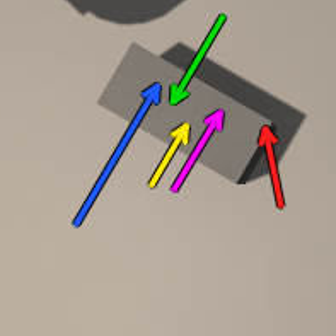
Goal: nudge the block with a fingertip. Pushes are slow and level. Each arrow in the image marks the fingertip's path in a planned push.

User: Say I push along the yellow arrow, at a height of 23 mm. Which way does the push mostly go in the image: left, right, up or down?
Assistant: up

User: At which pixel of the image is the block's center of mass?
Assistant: (192, 117)

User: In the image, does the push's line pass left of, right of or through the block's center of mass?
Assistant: Through it

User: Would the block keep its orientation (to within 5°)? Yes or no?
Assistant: Yes
